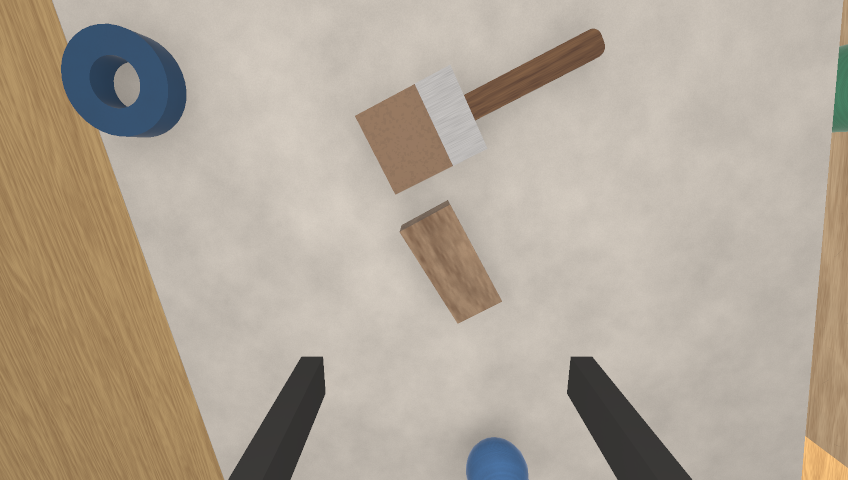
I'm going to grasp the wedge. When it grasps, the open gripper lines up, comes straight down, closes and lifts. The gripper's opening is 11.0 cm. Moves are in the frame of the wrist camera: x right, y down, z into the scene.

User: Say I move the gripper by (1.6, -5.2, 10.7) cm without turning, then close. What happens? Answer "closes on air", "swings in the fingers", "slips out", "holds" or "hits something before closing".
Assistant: holds
